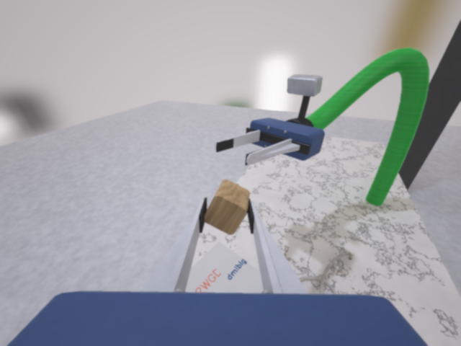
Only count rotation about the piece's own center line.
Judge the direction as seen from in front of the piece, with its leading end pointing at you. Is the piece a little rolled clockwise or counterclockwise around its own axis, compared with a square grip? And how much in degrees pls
Counterclockwise, 24.8°
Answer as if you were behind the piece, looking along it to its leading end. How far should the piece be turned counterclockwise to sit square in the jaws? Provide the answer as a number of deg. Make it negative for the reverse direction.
24.8
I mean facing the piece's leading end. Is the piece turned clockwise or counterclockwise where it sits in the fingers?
Counterclockwise
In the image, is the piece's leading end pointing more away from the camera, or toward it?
Away
